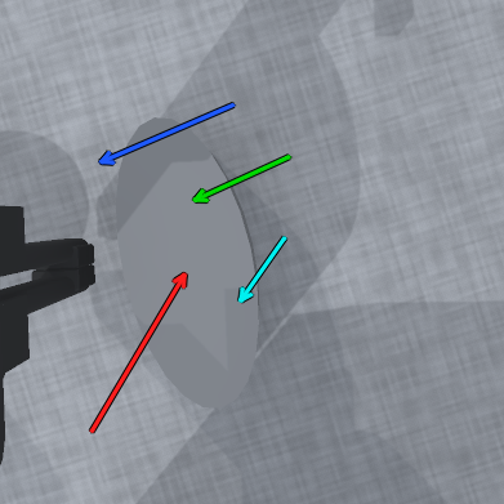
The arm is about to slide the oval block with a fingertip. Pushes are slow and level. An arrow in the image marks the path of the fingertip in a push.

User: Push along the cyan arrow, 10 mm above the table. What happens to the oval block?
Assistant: It slides, and turns clockwise by about 20° (seen from above).
